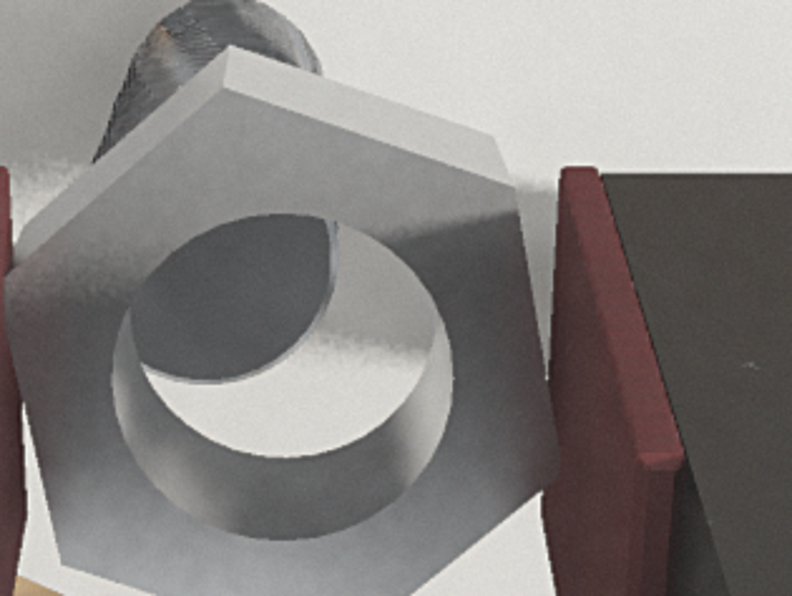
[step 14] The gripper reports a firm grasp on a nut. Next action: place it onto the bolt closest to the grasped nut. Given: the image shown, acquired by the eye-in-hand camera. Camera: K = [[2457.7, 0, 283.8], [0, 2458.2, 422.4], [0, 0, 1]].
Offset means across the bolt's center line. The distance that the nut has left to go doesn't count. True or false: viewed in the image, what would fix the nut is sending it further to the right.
False

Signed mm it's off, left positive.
-4.5 mm

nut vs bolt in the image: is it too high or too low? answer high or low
low

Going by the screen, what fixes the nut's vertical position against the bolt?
Bring it higher
